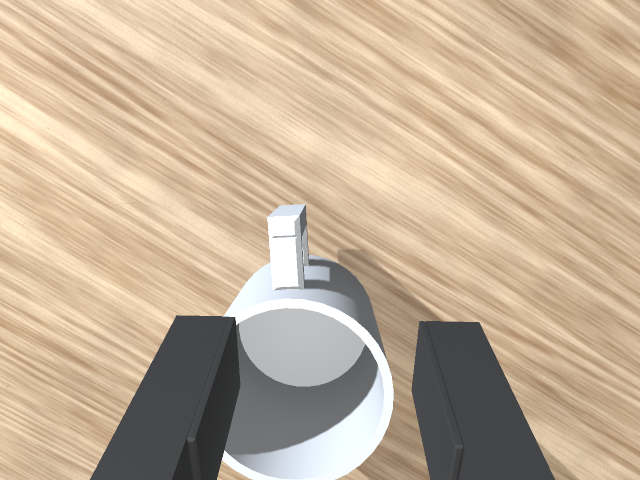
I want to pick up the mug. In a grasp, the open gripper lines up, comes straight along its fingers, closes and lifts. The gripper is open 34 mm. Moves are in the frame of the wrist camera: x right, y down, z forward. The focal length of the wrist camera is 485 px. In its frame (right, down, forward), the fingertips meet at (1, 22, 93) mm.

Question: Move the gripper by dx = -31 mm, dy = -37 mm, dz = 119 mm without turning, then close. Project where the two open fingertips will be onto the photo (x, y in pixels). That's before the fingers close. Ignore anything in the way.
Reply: (212, 205) and (290, 207)

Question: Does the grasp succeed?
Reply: No
